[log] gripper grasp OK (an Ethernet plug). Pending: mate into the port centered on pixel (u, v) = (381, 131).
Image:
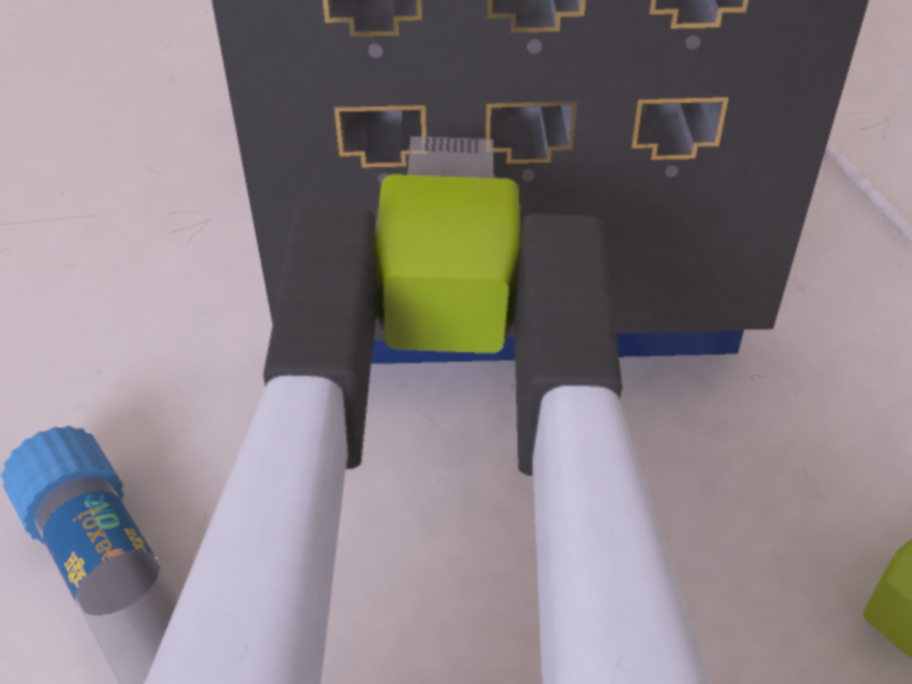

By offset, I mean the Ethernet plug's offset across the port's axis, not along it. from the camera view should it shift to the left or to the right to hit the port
to the left
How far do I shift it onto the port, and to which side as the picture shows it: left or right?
10.3 mm to the left
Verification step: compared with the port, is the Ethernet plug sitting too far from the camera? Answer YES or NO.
NO
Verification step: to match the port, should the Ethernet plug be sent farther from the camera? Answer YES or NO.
YES
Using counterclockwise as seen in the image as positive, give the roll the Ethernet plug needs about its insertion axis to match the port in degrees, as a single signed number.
2.5
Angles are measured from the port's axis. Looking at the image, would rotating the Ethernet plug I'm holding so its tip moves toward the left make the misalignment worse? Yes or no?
No
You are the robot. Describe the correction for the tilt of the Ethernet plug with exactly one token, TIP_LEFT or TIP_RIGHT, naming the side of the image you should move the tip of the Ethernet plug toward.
TIP_LEFT
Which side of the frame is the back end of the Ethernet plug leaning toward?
Left
